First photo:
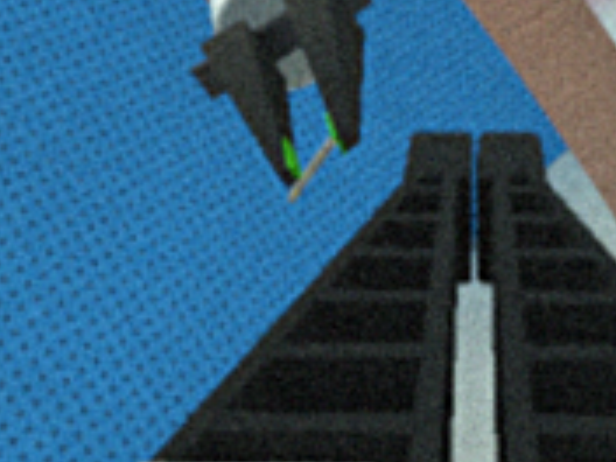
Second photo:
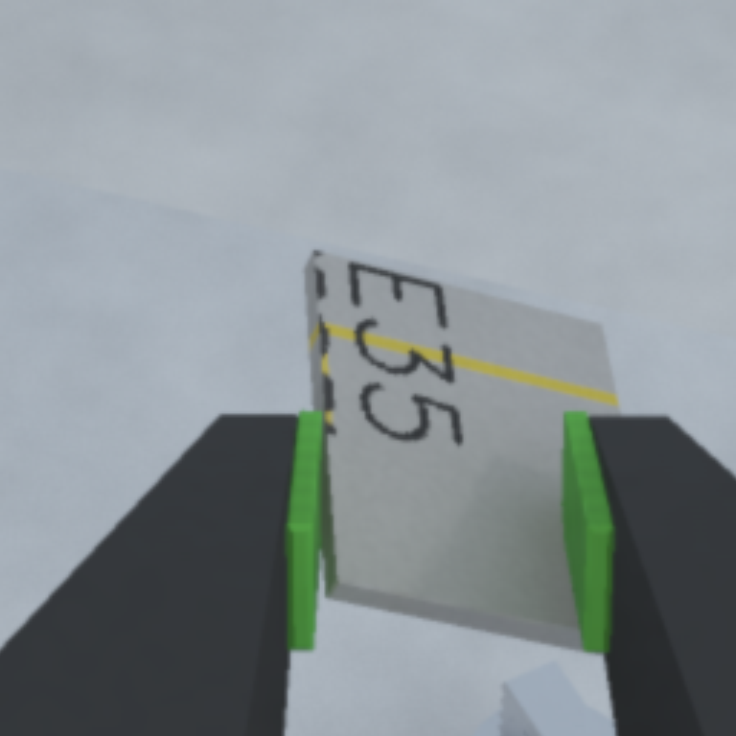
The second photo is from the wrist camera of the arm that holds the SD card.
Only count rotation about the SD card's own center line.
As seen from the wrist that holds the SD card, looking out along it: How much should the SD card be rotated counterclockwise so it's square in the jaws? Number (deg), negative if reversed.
+22
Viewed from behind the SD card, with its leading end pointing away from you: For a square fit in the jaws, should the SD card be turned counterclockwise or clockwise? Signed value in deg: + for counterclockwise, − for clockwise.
+22
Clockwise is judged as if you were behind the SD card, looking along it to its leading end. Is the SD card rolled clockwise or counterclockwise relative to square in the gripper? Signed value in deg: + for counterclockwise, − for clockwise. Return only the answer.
-22
